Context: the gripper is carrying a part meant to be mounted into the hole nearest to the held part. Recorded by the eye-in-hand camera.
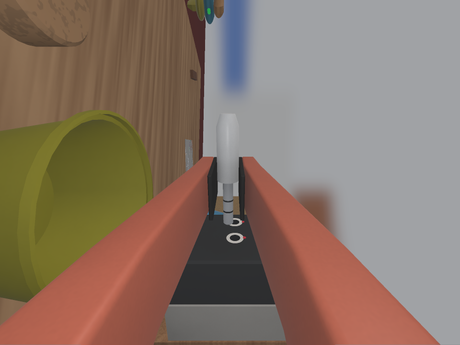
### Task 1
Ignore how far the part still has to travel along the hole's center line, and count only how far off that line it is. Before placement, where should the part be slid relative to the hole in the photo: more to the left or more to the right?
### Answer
It should be slid more to the right.
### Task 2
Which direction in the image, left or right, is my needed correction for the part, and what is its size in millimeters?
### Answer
Right, 4.4 mm
